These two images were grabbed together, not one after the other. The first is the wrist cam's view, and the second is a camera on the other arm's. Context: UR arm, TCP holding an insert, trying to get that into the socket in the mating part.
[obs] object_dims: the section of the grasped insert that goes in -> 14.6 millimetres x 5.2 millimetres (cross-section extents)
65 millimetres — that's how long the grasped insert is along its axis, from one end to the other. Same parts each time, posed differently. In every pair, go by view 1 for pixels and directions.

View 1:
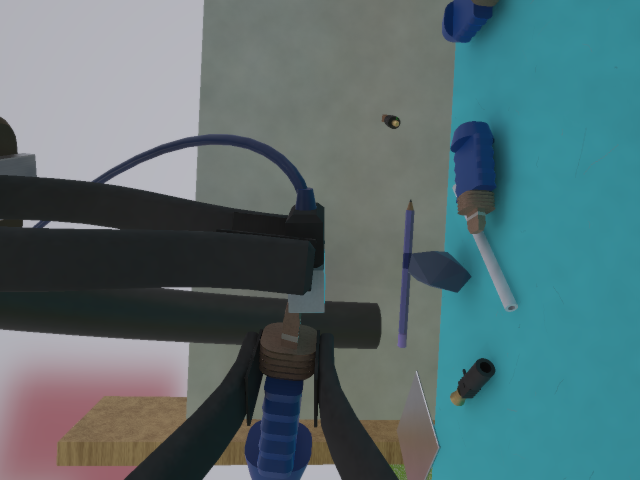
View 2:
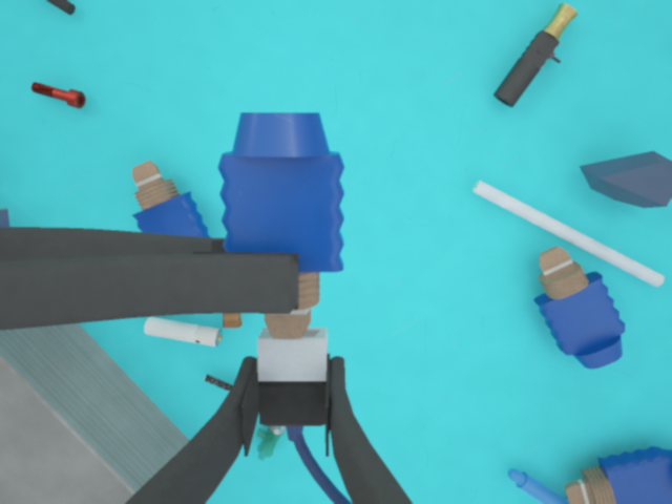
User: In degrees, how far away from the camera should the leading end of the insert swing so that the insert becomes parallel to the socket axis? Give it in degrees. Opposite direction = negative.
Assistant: 1

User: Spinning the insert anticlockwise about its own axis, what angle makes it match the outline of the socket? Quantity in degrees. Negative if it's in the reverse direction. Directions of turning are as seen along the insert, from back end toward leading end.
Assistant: 0

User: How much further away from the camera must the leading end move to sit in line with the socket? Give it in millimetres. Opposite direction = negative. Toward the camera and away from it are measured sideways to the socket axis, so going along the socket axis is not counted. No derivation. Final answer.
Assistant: 1.0

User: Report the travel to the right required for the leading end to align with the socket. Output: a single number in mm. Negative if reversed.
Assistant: 4.6

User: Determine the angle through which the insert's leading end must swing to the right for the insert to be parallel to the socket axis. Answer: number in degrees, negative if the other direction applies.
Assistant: -8
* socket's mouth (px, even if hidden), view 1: (308, 299)
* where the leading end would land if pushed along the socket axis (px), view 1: (294, 301)

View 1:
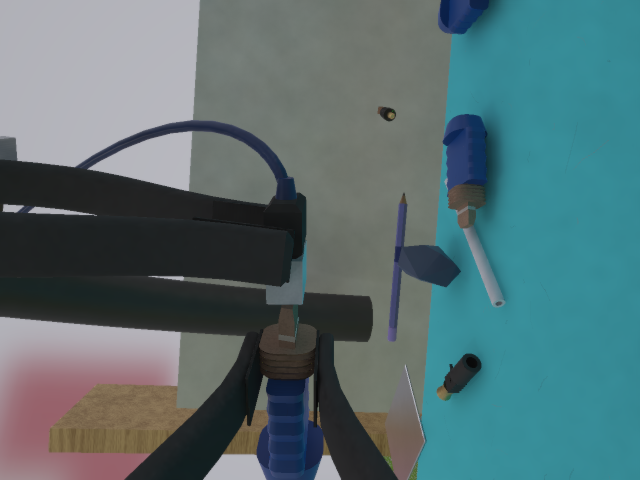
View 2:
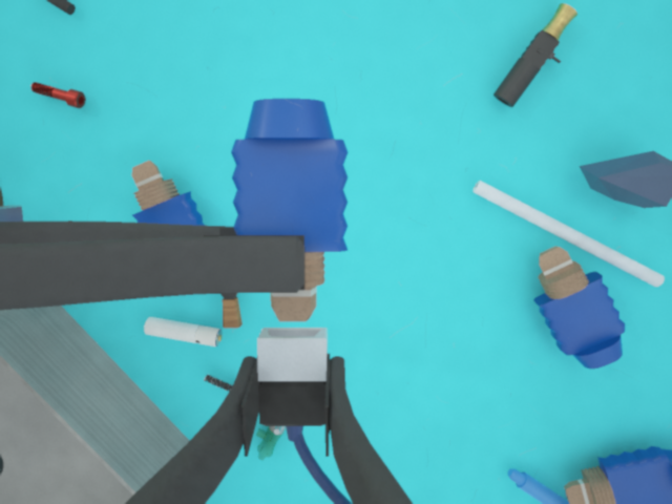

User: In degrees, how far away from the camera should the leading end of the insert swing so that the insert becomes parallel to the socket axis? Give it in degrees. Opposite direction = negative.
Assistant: 0

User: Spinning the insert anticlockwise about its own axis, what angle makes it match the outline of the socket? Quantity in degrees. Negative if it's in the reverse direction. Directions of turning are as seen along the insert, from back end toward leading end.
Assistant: 0

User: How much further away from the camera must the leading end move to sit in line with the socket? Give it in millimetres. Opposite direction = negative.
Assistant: 0.0

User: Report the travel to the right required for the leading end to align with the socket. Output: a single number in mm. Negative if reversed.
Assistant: 0.0

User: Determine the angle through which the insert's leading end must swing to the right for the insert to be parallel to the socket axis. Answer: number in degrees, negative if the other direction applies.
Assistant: 0
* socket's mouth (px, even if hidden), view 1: (287, 290)
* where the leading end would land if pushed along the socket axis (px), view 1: (287, 290)

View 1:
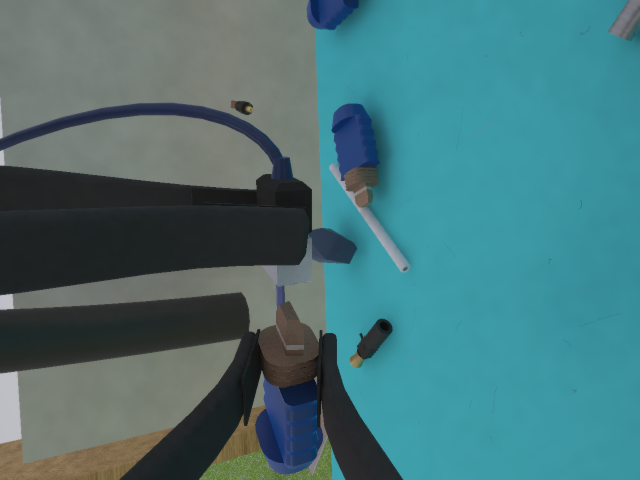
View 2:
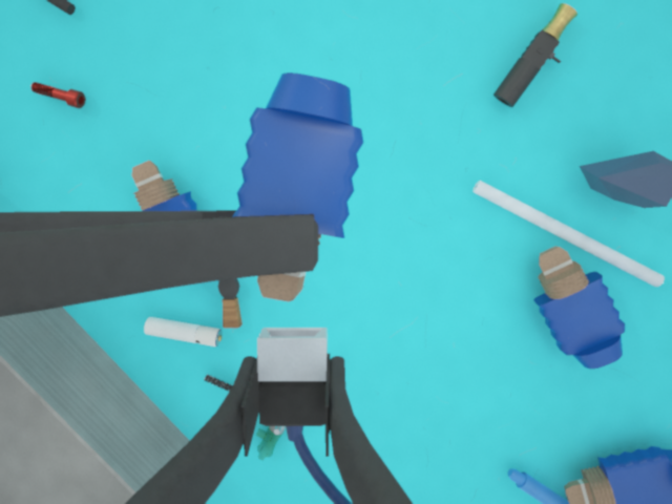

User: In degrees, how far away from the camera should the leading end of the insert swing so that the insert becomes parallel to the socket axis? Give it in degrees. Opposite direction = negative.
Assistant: 11

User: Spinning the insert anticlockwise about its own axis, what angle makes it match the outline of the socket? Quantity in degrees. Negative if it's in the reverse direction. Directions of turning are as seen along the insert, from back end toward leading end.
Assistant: -1

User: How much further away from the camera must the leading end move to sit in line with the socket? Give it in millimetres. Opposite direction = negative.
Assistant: 4.8

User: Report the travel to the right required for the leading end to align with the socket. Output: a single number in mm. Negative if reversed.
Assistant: -1.2

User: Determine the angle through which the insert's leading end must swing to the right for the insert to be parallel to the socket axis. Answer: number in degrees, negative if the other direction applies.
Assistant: -1
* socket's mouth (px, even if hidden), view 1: (284, 272)
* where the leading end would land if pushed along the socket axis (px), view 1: (288, 278)
